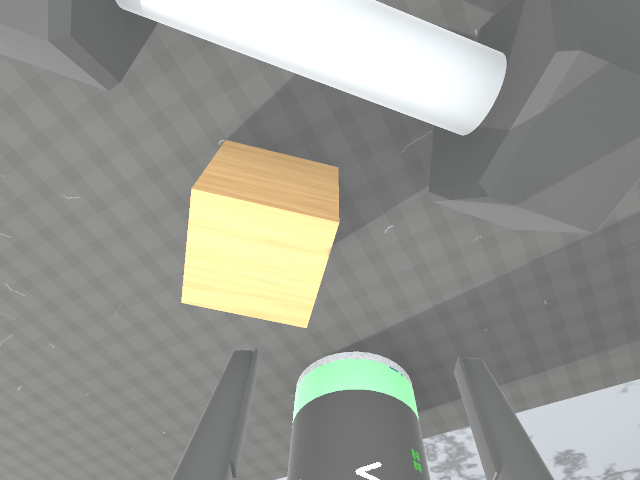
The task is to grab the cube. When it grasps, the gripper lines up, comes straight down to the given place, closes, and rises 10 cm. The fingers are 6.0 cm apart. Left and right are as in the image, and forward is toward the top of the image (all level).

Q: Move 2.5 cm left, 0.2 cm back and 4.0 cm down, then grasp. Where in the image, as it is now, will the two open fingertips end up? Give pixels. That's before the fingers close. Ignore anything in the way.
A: (211, 281) and (364, 286)

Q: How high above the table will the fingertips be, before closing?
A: 2.8 cm

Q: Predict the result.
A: A finger hits the cube on the way in.

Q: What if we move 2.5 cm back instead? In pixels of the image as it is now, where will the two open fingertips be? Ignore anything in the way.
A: (264, 408) and (443, 415)

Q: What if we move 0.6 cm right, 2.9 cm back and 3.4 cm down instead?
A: (291, 344) and (437, 350)
